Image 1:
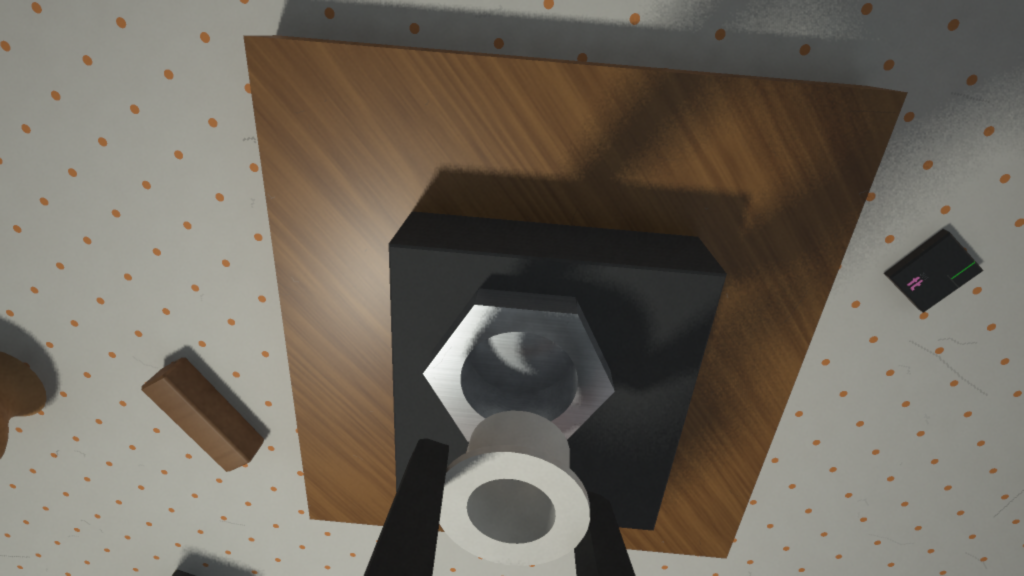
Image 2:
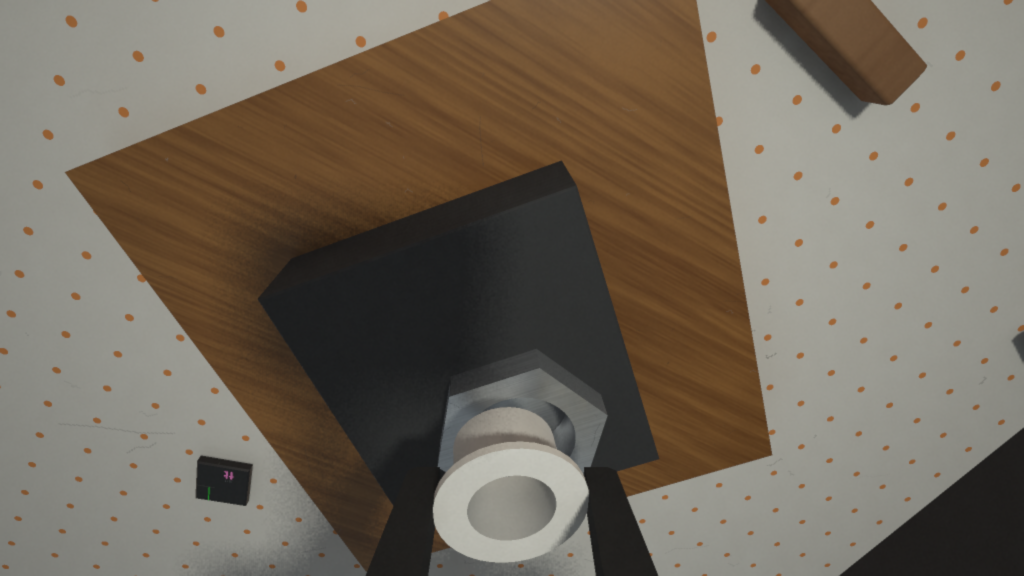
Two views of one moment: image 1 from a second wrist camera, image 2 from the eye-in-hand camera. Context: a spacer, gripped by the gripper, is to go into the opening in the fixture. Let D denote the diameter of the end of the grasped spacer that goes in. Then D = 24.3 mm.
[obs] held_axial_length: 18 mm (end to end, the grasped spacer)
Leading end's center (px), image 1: [518, 451]
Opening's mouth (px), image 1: [518, 382]
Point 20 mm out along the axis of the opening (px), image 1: [515, 437]
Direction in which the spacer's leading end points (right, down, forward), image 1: [0.11, -0.43, 0.90]
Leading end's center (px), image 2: [504, 447]
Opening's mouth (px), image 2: [521, 441]
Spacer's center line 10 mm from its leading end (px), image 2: [508, 479]
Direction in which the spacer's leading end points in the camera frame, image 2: [-0.11, -0.43, 0.90]
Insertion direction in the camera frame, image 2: [-0.05, -0.44, 0.90]
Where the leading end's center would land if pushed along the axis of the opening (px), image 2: [502, 413]
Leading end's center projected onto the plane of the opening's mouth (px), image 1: [520, 416]

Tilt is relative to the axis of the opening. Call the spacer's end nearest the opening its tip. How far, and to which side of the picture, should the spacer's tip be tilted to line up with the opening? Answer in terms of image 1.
3° to the left

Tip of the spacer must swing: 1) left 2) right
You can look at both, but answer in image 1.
1

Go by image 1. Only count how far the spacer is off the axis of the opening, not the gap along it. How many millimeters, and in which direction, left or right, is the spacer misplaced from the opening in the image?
1.0 mm, right

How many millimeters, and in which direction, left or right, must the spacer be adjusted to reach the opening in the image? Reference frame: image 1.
1.0 mm, left

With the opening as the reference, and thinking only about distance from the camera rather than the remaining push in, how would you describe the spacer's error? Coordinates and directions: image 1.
Further from the camera than the target

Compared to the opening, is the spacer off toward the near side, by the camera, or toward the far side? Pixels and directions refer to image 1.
Toward the far side, 11.0 mm.

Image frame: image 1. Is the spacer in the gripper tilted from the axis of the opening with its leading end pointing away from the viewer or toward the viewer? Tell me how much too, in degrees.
1 degree away

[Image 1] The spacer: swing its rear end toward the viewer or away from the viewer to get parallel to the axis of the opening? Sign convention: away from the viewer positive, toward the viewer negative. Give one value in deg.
1

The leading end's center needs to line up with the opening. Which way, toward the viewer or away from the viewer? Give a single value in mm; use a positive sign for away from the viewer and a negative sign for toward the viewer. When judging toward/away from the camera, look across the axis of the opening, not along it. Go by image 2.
10.1

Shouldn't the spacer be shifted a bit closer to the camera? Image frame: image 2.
No
